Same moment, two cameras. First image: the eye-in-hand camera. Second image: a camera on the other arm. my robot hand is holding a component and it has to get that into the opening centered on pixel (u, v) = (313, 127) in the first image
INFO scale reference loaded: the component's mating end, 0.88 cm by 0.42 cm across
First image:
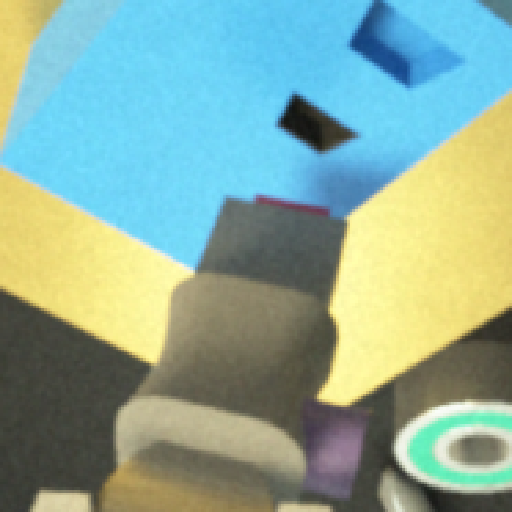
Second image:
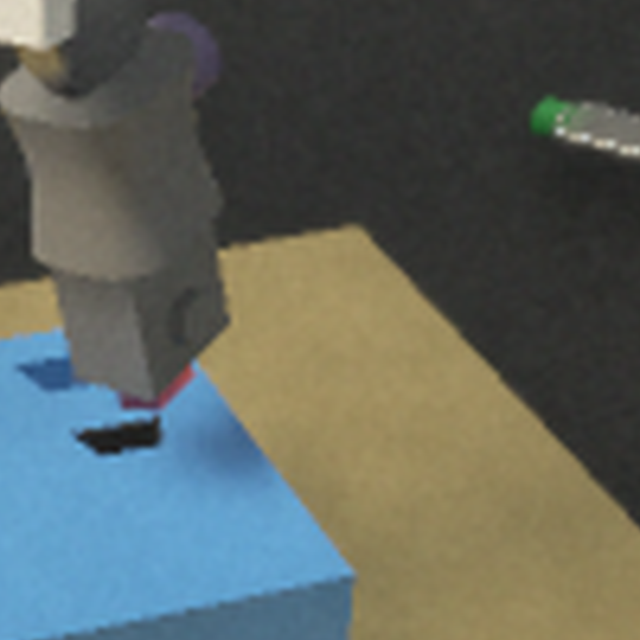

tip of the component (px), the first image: (291, 214)
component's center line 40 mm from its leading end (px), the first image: (201, 481)
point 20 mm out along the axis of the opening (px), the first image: (305, 255)
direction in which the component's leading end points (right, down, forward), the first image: [0.30, -0.71, 0.64]
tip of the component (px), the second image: (161, 390)
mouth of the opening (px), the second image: (123, 437)
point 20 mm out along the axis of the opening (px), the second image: (127, 273)
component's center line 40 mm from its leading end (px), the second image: (92, 52)
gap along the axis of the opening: 8.8 mm
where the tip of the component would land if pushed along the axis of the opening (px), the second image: (158, 461)
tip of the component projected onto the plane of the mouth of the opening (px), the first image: (295, 162)
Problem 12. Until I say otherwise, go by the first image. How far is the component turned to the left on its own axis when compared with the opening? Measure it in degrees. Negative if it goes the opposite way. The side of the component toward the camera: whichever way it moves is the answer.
34.2
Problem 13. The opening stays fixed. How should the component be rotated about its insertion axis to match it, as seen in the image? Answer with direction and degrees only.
clockwise 34.2 degrees
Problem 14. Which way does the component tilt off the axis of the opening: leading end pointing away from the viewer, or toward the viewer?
away
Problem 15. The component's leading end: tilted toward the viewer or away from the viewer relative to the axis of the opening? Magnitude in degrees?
away, 7.0 degrees
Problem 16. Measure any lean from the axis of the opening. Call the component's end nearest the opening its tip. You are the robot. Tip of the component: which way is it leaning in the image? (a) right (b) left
a
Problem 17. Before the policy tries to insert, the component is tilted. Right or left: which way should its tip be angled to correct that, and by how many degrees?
Left, 9.3 degrees
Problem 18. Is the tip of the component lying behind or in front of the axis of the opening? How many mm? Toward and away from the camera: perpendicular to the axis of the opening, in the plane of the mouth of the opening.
behind, 5.5 mm
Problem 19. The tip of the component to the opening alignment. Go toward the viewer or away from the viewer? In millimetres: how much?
toward, 5.5 mm
